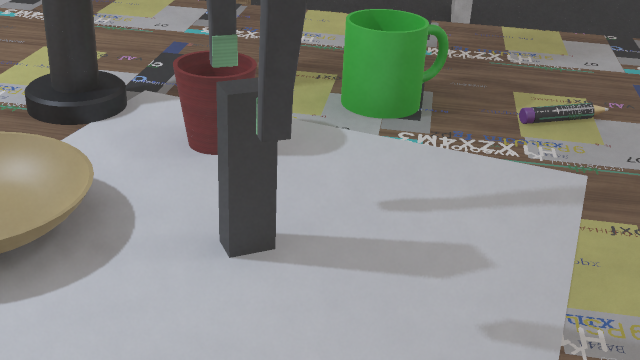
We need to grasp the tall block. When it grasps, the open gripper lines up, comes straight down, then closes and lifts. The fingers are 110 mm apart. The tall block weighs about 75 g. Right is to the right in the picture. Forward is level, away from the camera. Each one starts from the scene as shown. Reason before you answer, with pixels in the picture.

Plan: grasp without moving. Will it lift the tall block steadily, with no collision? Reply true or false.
Open fingertips: (225, 66) and (271, 132)
Their height above the table: 107 mm
Way in: clear.
The fingers overlap it by 7 mm from their tips.
Width at the pads: 23 mm
Once gripped, the pads press on it head-on.
Weight: about 75 g
Center of mass: (247, 169), 0 mm horizontally from the middle of where it's gripped
The pads can hold that.
Answer: true

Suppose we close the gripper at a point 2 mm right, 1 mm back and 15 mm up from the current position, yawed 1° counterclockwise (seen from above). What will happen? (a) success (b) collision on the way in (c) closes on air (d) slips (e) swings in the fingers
Open fingertips: (227, 46) and (276, 108)
Their height above the table: 122 mm
Way in: clear.
Between the pads: nothing. They close 8 mm short of it.
Answer: c
